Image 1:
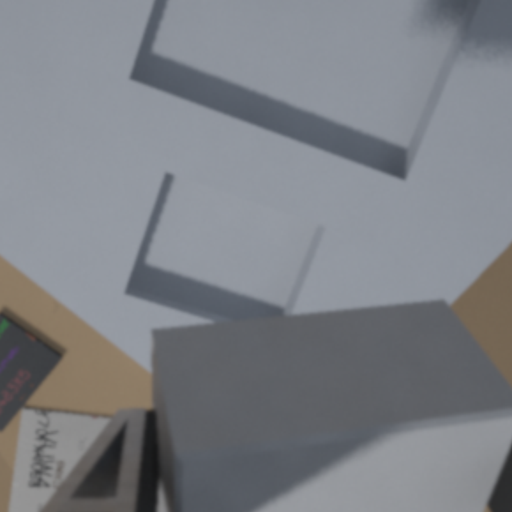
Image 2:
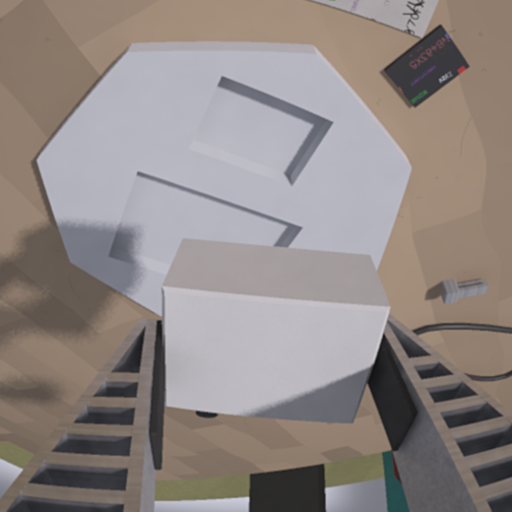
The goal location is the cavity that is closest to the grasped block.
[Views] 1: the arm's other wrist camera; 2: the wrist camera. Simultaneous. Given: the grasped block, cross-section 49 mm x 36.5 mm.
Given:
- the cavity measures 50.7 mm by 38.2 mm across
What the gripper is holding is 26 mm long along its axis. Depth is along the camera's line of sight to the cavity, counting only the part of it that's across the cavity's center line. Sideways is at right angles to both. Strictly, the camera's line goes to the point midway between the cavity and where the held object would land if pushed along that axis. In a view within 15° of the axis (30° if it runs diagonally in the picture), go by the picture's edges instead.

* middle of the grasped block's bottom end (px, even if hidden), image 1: (290, 391)
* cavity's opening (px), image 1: (225, 260)
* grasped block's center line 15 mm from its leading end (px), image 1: (317, 459)
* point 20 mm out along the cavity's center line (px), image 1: (235, 278)
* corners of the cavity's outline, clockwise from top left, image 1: (165, 171), (326, 227), (280, 341), (123, 293)
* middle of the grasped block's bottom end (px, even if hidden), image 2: (270, 304)
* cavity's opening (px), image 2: (260, 135)
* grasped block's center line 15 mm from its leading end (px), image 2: (269, 337)
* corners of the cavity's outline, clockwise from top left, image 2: (221, 75), (333, 122), (291, 186), (188, 149)
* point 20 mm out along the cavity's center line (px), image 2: (261, 162)
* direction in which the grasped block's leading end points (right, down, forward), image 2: [0.15, -0.40, 0.90]
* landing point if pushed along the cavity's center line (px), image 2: (261, 132)
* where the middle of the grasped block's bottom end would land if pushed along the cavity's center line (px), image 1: (223, 265)
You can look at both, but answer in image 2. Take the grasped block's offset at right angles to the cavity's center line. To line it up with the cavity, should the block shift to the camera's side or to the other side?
the other side
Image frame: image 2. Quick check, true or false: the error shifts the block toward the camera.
True
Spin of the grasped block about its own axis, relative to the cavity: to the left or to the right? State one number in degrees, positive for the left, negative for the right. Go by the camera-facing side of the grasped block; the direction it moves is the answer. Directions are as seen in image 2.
+21
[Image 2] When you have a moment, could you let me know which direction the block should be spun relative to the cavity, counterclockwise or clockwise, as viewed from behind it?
Clockwise
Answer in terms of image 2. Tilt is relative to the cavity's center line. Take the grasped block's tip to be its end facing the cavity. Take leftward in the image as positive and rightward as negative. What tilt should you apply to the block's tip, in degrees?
2°
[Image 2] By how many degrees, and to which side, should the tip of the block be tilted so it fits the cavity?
2° to the left
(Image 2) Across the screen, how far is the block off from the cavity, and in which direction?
0.8 mm to the right
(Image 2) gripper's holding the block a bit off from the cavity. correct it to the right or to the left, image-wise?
to the left
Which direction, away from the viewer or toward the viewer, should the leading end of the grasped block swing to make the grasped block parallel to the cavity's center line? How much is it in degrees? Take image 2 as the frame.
21 degrees toward
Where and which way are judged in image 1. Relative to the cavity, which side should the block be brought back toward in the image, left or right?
Right
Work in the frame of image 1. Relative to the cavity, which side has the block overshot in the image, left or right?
Left
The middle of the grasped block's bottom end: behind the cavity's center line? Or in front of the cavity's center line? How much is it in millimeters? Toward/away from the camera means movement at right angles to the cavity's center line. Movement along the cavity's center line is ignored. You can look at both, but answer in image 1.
1.1 mm behind
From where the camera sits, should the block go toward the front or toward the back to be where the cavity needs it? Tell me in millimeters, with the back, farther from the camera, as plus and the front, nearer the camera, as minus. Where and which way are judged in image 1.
-1.1 mm
